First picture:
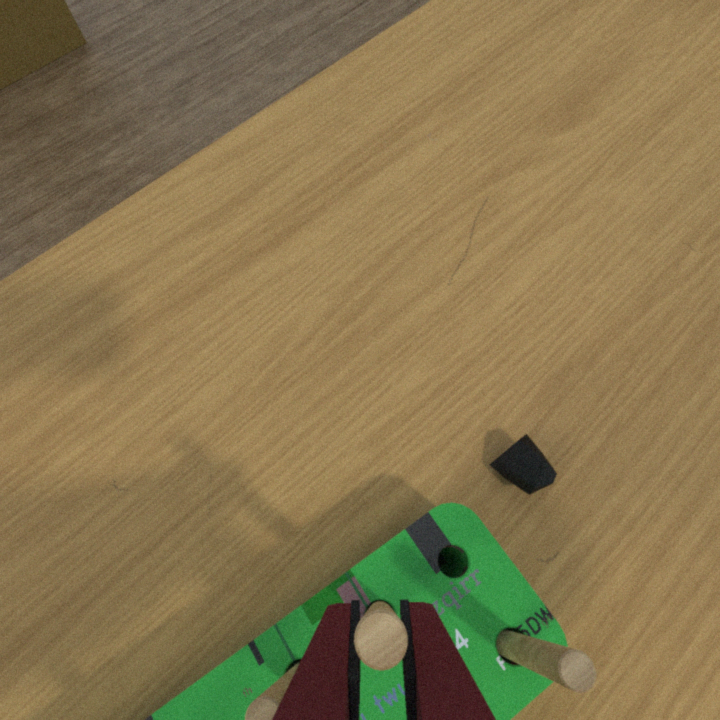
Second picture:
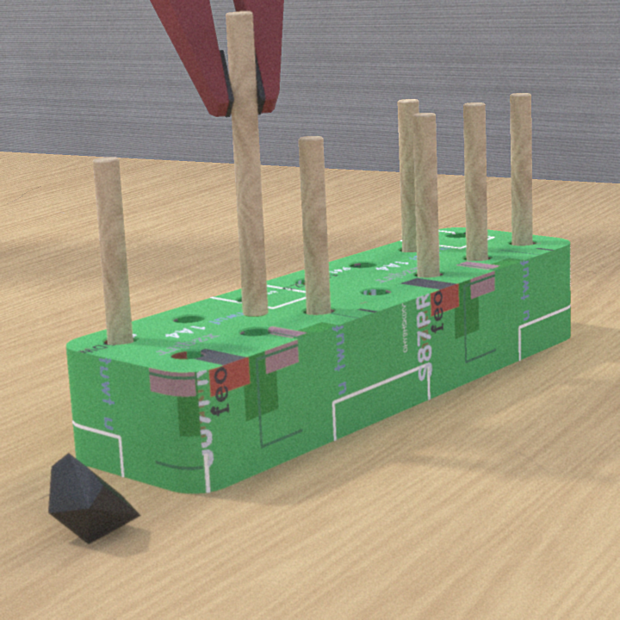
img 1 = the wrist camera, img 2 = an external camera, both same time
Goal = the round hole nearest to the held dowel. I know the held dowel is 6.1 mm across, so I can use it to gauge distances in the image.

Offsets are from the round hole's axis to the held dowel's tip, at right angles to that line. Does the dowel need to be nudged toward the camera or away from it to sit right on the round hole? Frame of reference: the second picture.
Away from it

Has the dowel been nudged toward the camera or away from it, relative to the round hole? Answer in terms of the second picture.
Toward it
